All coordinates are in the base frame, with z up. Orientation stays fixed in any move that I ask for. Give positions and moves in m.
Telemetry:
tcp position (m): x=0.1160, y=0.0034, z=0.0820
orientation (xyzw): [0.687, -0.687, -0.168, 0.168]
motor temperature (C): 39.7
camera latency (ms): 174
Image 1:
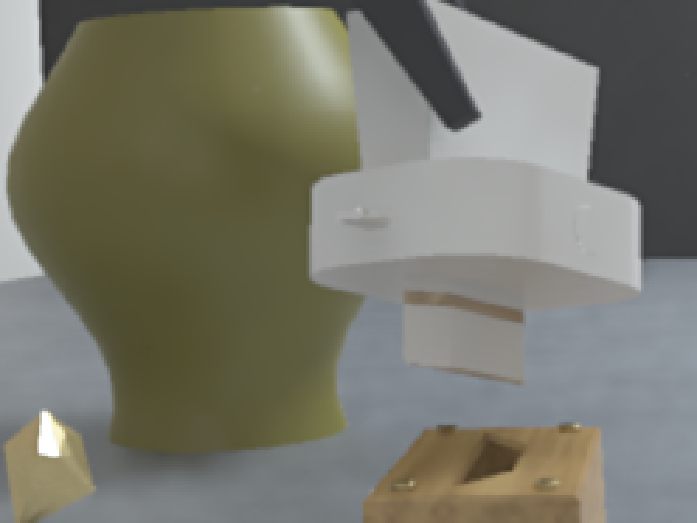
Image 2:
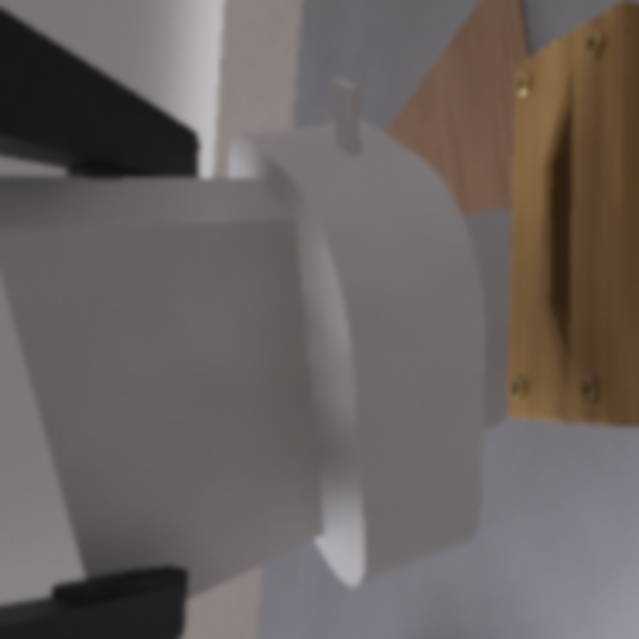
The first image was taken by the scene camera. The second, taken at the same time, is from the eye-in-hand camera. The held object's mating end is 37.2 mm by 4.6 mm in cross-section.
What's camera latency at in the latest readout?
174 ms
